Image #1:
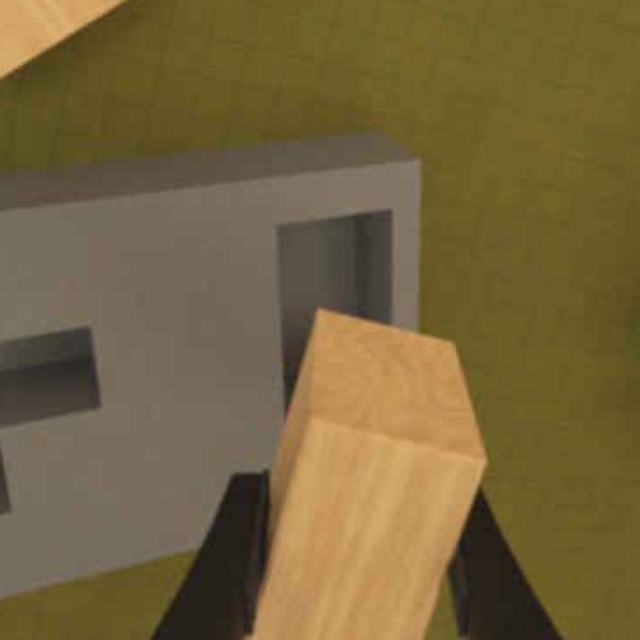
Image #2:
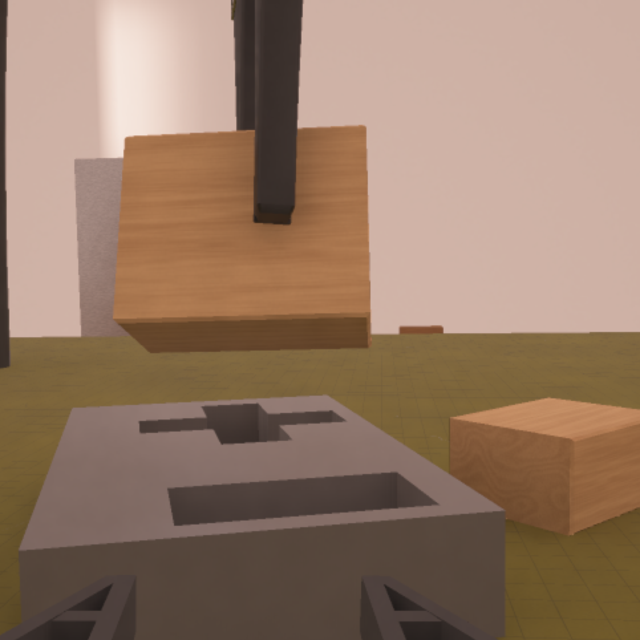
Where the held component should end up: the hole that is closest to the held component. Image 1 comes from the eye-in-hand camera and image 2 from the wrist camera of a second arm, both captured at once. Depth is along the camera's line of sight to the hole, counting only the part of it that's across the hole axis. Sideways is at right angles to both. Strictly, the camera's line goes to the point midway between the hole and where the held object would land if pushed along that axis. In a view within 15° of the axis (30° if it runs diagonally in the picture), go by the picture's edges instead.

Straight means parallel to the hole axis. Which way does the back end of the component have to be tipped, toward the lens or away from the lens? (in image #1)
Away from the lens
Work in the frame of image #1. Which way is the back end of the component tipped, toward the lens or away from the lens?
Toward the lens
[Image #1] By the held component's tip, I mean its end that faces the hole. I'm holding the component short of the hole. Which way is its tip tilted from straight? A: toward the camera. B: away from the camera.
B
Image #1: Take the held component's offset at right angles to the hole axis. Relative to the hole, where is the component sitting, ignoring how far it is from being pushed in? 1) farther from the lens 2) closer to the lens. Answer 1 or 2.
1
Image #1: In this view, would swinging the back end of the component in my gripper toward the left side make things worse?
Yes
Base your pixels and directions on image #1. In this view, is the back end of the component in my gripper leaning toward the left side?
Yes
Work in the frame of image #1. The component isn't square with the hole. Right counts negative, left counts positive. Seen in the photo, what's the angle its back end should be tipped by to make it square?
-15°
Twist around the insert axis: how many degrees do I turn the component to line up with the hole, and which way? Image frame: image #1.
17°, counterclockwise
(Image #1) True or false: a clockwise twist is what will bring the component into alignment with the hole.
False
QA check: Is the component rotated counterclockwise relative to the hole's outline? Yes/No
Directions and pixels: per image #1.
No
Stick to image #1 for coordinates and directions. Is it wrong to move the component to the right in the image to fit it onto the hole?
No
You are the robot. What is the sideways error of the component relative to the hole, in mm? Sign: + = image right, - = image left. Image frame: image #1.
-12.9 mm
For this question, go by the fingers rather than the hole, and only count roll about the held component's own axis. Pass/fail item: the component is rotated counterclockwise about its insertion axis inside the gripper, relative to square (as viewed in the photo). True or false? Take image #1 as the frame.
False
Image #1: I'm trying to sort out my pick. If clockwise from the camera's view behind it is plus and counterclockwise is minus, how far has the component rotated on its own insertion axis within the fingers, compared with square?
15°
